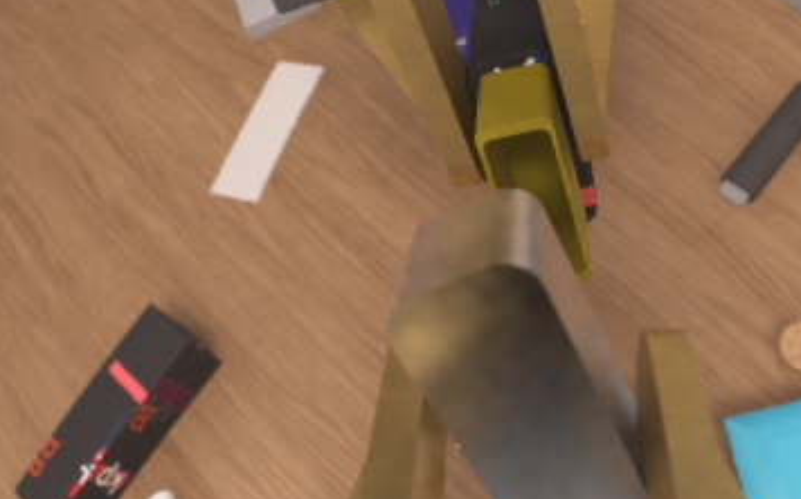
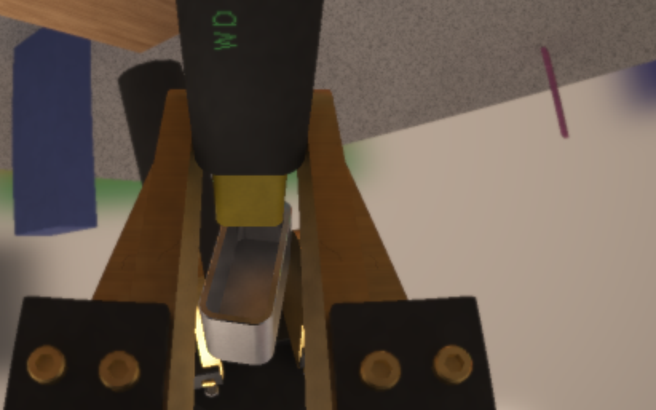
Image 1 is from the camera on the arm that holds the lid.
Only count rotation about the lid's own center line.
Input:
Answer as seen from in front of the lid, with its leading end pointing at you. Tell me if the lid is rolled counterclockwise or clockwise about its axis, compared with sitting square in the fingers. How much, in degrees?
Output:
22° clockwise
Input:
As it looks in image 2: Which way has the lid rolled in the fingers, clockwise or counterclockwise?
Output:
clockwise
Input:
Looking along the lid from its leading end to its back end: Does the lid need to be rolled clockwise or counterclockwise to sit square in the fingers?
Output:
counterclockwise
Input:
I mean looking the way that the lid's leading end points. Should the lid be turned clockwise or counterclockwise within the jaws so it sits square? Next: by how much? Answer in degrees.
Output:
22° clockwise
